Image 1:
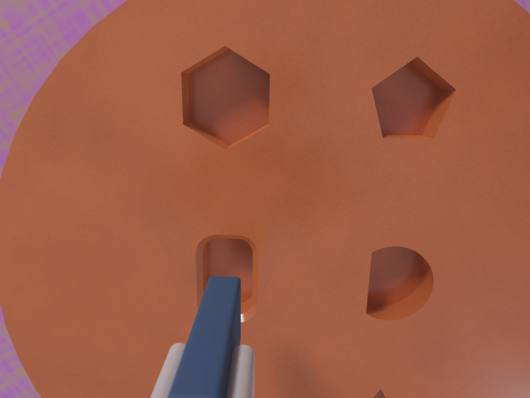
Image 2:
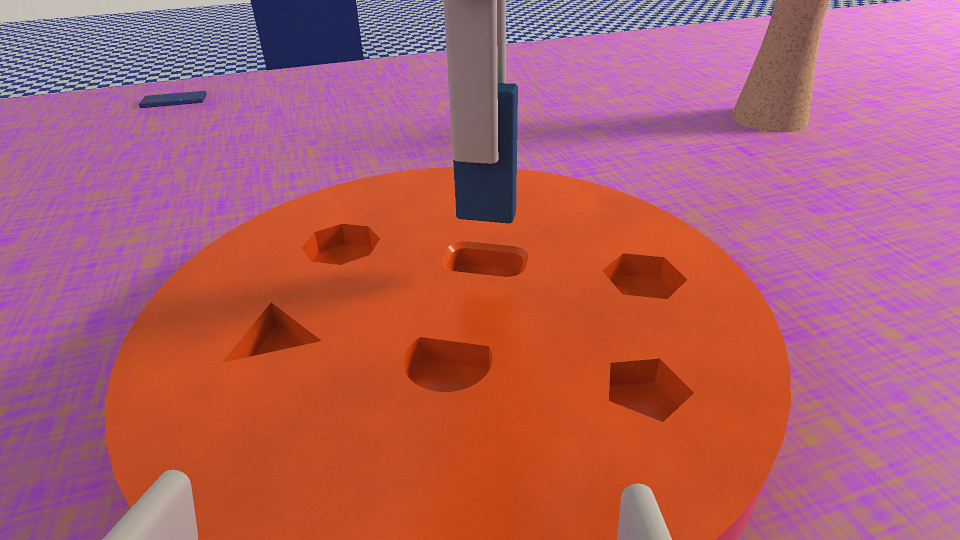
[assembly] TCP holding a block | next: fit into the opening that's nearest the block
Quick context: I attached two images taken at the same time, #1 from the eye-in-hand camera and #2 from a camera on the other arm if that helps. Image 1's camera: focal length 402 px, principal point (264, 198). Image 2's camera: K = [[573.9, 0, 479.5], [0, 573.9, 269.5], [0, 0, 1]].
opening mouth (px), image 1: (227, 279)
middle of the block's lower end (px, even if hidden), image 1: (225, 307)
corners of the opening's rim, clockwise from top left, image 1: (201, 239), (252, 241), (251, 317), (203, 316)
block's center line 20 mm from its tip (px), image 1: (215, 350)
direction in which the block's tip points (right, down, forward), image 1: [0.02, -0.27, 0.96]
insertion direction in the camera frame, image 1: [0.02, -0.26, 0.96]
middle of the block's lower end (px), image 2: (486, 215)
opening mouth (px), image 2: (485, 258)
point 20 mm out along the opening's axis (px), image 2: (484, 213)
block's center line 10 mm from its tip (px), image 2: (485, 191)
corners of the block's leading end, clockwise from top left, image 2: (463, 208), (514, 212), (510, 223), (457, 218)
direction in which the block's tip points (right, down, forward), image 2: [0.02, 0.81, 0.58]
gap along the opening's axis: 20.2 mm
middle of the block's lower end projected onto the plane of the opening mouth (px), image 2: (487, 261)
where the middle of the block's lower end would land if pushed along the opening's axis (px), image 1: (232, 277)

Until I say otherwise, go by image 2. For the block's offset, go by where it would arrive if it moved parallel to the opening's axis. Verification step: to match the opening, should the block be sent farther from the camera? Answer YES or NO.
YES

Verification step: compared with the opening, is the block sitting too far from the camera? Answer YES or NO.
NO

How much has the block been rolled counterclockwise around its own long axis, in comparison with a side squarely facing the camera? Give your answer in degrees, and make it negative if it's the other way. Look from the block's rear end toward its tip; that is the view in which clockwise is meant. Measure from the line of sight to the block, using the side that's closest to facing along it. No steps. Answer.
-12

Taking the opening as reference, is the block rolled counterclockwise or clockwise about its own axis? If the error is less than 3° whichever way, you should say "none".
none

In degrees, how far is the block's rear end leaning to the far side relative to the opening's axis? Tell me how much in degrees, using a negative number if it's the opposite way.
0

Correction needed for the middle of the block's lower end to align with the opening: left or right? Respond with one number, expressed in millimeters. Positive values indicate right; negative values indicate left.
-0.8

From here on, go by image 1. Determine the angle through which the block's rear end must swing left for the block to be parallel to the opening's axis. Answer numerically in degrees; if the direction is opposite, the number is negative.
0
